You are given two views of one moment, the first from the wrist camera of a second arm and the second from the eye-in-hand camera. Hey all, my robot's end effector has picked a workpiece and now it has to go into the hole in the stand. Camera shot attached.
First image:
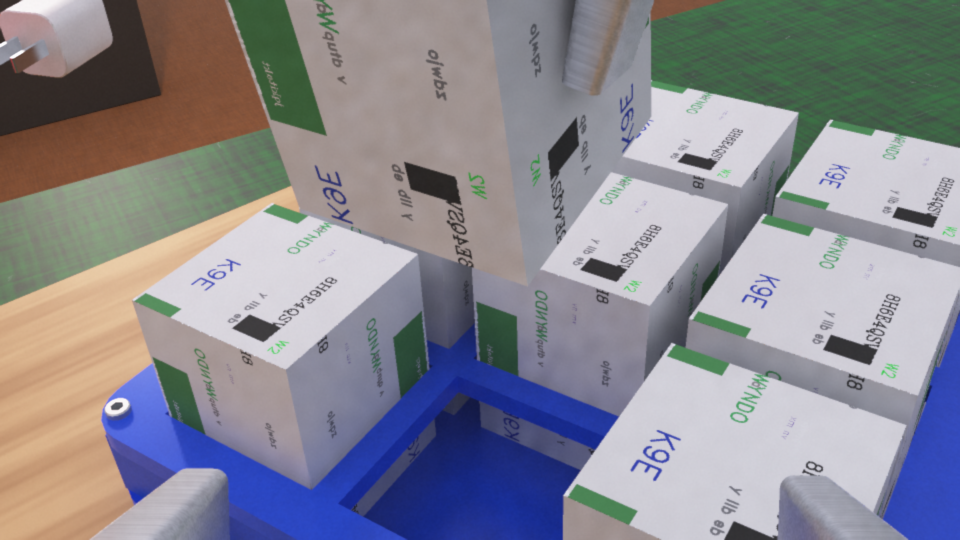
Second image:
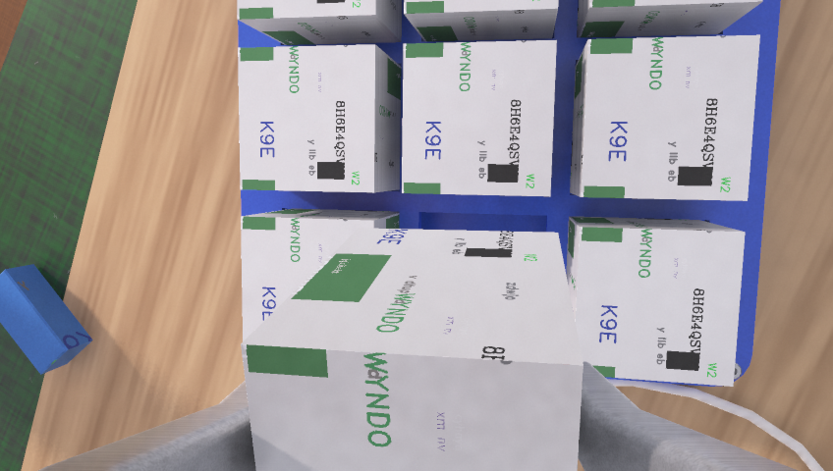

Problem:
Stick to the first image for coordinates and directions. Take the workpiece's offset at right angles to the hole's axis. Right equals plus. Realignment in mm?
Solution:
-1 mm
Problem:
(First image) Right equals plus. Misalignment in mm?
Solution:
1 mm
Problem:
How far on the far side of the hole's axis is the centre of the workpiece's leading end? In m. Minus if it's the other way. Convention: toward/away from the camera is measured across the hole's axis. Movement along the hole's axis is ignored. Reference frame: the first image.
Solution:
0.002
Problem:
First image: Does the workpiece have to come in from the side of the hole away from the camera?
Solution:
Yes
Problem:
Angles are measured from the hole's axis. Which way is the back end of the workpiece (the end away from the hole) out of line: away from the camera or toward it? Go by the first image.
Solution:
Toward it
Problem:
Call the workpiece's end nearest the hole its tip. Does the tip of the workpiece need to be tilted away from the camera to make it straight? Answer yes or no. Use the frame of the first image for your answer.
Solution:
no
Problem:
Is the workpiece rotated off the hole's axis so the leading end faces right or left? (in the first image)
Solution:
Right
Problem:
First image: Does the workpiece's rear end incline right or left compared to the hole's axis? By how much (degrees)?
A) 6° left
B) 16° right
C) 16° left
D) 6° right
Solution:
A
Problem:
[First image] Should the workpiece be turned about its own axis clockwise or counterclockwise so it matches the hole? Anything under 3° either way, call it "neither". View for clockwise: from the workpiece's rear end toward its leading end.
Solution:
neither
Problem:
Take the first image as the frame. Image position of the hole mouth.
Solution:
(486, 474)
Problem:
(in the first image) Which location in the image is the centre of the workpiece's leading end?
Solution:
(478, 162)
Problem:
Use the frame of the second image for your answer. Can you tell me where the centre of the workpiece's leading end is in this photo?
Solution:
(456, 321)
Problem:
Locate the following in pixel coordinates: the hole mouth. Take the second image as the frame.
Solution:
(480, 276)
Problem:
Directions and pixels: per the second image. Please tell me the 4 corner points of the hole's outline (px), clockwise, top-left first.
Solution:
(418, 212), (547, 215), (542, 342), (416, 334)
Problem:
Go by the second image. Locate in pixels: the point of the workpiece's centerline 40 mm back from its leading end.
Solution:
(422, 447)
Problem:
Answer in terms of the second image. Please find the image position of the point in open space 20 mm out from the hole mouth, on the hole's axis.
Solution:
(474, 289)
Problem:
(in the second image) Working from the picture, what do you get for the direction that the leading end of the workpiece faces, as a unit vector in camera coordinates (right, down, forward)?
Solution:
[0.18, -0.28, 0.94]
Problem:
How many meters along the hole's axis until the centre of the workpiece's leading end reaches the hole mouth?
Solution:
0.065 m
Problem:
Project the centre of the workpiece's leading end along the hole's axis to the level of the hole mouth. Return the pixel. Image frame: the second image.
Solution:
(480, 269)
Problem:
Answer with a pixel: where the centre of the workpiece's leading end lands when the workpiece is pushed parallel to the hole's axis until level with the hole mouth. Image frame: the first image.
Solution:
(493, 465)
